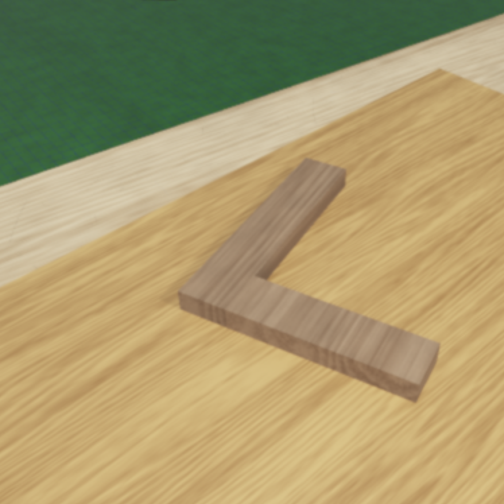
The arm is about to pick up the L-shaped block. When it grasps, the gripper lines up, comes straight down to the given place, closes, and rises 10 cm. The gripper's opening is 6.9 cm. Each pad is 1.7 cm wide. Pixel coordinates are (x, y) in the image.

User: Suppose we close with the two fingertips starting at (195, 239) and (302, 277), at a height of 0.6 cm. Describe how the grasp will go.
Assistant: It's held firmly, and lifts cleanly.
